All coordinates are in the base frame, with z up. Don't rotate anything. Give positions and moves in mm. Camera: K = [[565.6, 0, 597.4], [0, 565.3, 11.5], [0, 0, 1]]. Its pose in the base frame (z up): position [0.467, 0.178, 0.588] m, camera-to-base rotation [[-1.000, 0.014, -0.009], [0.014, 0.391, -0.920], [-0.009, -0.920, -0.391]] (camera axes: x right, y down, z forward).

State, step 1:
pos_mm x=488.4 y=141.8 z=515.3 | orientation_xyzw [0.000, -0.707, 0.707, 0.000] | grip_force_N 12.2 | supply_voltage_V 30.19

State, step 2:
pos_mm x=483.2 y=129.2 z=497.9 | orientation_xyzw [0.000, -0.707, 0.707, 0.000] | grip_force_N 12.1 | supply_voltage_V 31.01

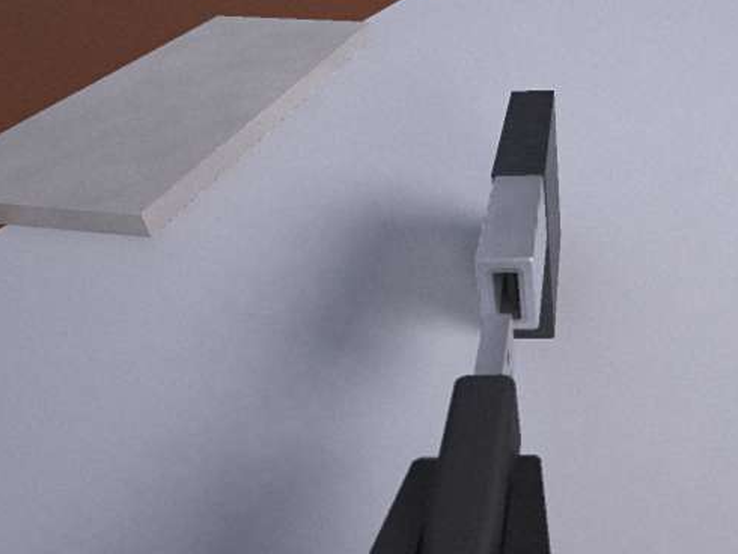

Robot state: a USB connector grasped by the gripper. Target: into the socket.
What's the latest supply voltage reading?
31.01 V

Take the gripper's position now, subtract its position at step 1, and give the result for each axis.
x=-5.2 y=-12.6 z=-17.4
